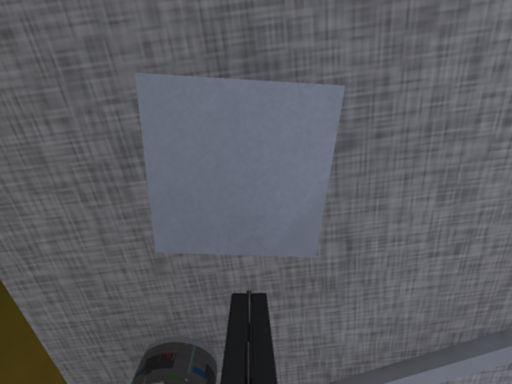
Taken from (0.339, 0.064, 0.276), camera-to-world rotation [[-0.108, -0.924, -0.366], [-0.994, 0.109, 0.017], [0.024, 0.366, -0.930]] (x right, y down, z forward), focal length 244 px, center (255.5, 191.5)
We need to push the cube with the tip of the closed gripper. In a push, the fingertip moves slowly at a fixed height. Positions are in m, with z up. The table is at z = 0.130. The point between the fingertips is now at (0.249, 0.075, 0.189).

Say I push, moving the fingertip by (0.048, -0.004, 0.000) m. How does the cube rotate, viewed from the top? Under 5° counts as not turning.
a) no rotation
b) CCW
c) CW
a

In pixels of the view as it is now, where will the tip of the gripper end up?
(245, 211)

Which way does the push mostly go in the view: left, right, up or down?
up
